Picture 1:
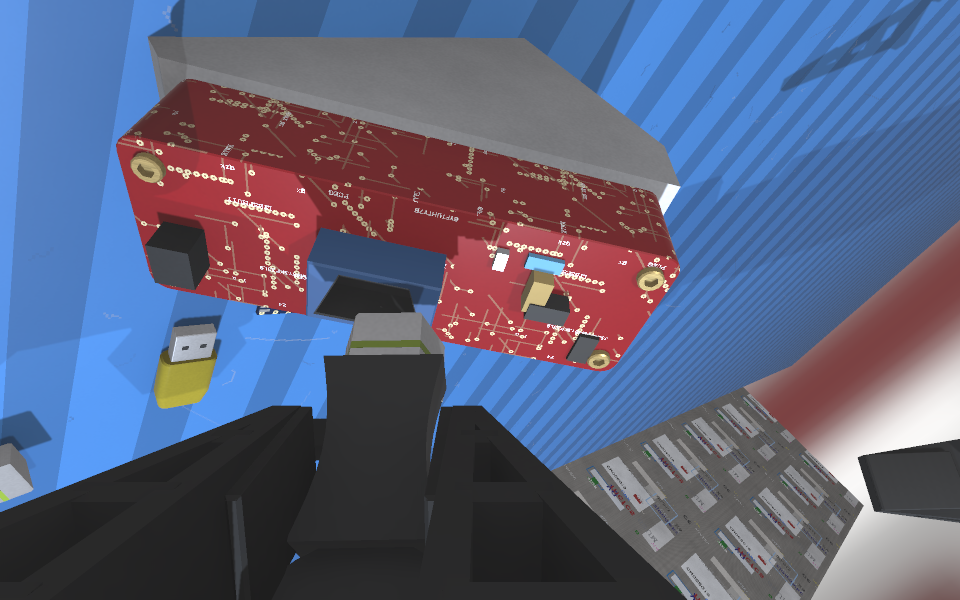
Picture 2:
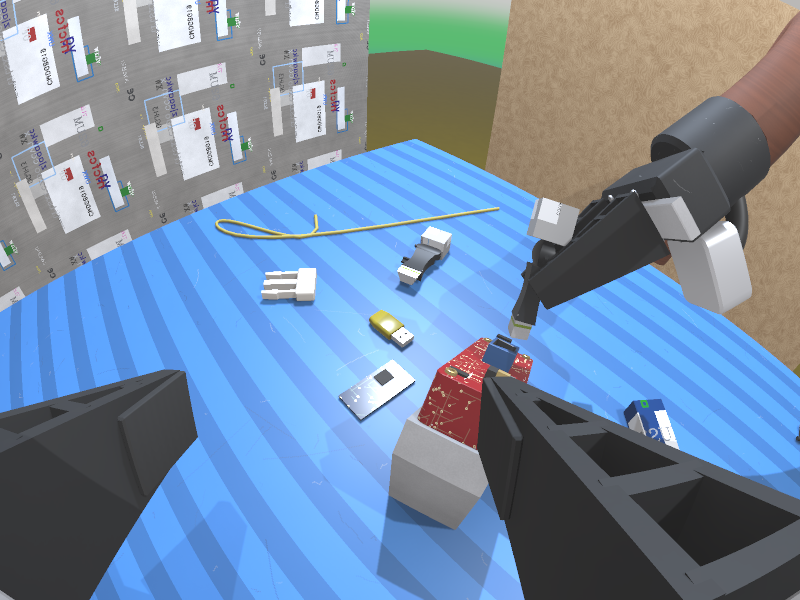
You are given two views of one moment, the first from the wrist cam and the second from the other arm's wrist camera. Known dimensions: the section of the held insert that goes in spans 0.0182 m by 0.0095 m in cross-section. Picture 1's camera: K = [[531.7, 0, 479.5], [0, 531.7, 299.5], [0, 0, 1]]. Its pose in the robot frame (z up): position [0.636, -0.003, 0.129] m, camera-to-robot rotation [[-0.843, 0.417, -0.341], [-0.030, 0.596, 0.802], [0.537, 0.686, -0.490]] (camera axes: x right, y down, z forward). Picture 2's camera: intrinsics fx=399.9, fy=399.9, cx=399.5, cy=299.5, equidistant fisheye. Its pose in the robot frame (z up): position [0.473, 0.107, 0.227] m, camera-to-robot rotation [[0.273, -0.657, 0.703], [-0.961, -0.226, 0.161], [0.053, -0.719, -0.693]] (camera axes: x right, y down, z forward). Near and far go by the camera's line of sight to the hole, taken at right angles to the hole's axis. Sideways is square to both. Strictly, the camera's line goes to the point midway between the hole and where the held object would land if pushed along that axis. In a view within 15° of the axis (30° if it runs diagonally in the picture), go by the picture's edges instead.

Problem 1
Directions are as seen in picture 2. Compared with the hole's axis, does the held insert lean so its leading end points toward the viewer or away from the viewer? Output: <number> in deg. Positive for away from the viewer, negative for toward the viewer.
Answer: 5
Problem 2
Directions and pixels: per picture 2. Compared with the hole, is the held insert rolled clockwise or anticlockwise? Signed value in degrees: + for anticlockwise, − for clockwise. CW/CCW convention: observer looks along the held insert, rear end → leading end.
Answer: 13
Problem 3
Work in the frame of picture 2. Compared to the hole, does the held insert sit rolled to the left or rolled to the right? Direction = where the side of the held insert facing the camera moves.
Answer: Right
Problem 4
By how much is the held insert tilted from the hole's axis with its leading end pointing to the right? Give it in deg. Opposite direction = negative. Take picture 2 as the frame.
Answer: 4
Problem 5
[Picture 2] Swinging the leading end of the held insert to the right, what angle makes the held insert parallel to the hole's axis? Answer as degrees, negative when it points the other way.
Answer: -4
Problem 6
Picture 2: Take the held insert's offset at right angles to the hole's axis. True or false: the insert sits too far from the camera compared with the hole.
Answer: False
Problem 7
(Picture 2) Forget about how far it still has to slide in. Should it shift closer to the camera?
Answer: No
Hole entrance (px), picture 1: [371, 304]
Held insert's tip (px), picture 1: [392, 328]
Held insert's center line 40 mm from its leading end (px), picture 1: [365, 573]
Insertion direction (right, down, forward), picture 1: [0.05, -0.71, 0.71]
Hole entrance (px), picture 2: [505, 345]
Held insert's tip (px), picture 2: [517, 335]
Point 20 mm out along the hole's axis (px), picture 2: [519, 311]
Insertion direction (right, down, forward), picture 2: [-0.34, 0.92, 0.18]
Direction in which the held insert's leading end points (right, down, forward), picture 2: [-0.25, 0.94, 0.23]
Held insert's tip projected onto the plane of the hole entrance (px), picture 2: [510, 349]
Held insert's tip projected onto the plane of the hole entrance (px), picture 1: [400, 295]
